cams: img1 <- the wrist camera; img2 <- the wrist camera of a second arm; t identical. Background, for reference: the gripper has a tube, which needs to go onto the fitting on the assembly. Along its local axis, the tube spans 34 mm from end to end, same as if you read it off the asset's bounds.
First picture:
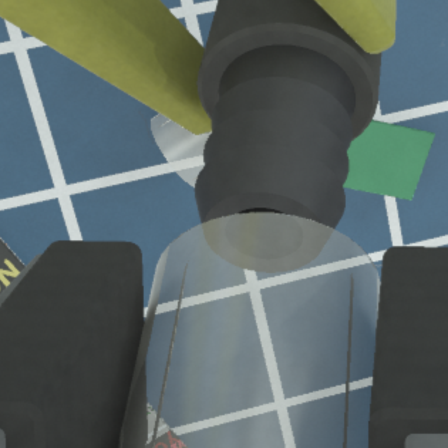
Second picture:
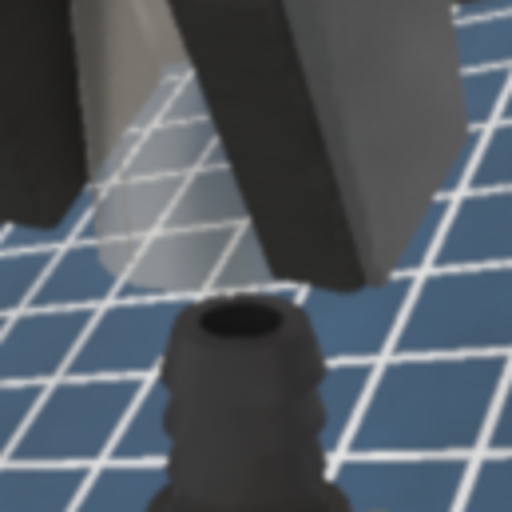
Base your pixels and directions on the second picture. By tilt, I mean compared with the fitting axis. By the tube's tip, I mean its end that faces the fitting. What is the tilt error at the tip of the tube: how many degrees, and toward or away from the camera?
2° toward the camera

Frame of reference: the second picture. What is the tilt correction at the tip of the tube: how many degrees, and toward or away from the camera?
2° away from the camera

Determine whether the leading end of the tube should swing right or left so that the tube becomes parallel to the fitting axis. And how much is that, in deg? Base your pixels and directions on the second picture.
left, 1°
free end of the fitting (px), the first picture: [264, 234]
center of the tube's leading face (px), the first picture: [268, 284]
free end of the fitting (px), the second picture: [241, 320]
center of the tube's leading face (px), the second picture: [220, 249]
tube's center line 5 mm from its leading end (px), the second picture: [216, 192]
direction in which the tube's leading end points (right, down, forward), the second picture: [0.04, 0.85, 0.52]
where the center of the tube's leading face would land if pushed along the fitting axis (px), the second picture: [223, 320]
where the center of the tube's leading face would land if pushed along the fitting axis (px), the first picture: [277, 228]
